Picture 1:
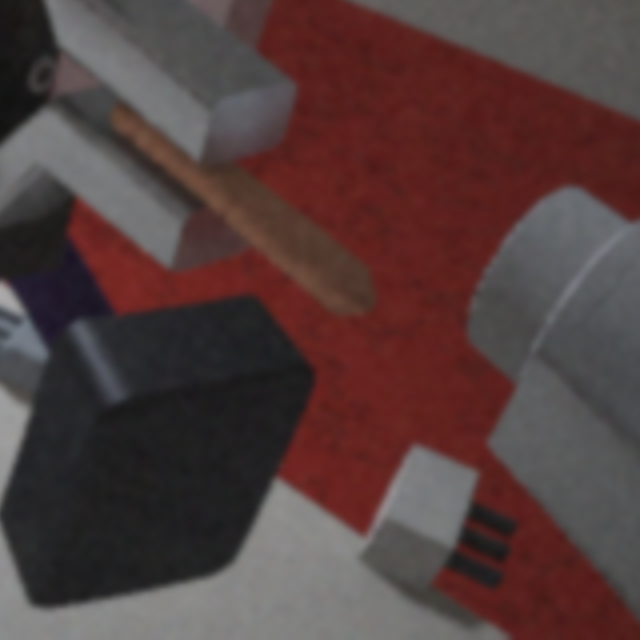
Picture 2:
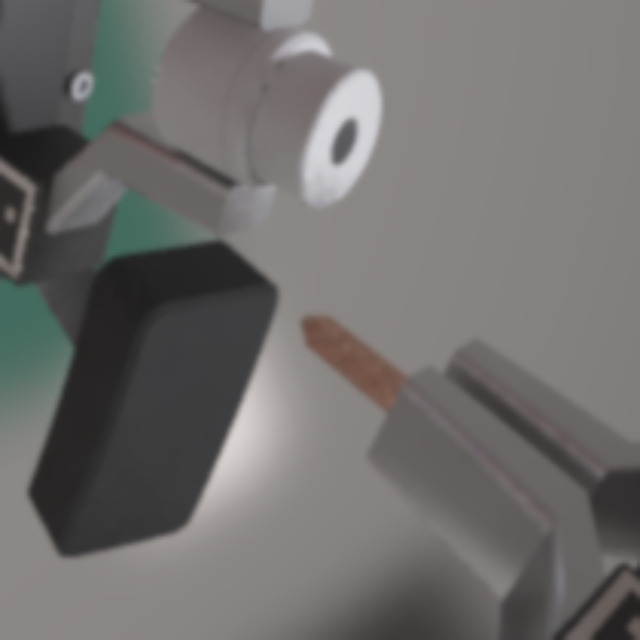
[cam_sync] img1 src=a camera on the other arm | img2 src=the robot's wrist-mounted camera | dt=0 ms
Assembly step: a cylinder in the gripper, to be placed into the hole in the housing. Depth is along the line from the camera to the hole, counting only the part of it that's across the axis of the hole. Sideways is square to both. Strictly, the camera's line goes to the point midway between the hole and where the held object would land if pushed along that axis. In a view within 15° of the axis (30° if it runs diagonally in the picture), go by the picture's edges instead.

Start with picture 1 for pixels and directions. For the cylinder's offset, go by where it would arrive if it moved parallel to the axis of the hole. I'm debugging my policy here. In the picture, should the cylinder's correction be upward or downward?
Upward

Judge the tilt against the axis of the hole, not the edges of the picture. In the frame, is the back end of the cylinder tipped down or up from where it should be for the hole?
down

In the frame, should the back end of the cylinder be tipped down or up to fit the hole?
up

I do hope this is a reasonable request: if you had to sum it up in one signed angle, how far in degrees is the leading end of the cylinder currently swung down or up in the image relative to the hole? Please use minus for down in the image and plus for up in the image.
+2°

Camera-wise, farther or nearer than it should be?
Nearer

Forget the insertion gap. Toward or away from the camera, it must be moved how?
Away from the camera
